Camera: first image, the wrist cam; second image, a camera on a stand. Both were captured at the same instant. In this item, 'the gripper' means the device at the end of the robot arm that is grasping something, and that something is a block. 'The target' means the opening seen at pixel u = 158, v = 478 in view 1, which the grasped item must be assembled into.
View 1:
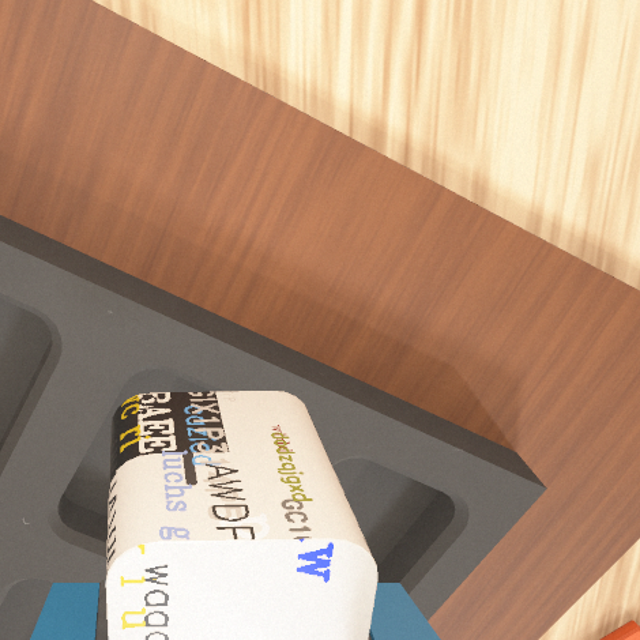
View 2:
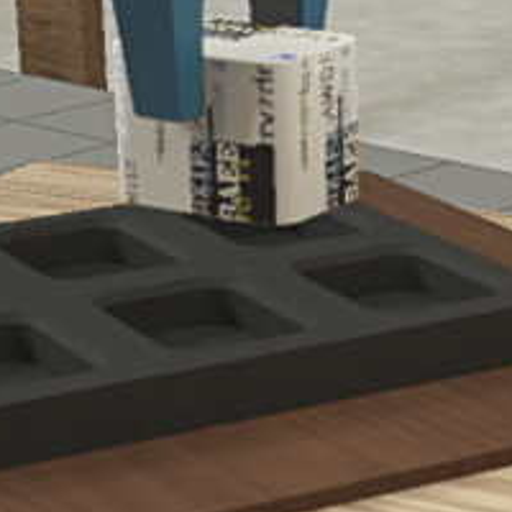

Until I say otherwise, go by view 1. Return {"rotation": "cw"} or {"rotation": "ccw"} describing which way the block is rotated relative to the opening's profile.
{"rotation": "ccw"}
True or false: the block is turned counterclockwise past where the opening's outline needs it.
True
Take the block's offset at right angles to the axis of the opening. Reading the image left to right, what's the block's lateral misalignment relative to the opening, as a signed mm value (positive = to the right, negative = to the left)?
+8.0 mm
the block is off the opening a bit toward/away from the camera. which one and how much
toward, 14.5 mm
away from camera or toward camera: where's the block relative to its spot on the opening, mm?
toward camera, 14.5 mm
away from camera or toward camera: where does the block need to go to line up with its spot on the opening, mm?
away from camera, 14.5 mm
